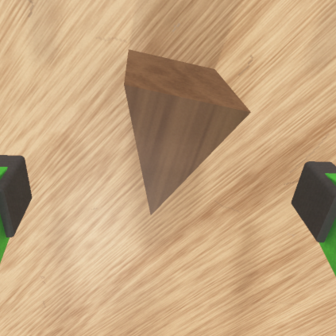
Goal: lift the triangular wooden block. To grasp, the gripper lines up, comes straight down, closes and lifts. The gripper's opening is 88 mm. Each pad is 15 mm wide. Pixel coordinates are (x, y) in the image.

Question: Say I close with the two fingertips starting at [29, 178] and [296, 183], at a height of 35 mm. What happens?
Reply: It's held firmly, and lifts cleanly.
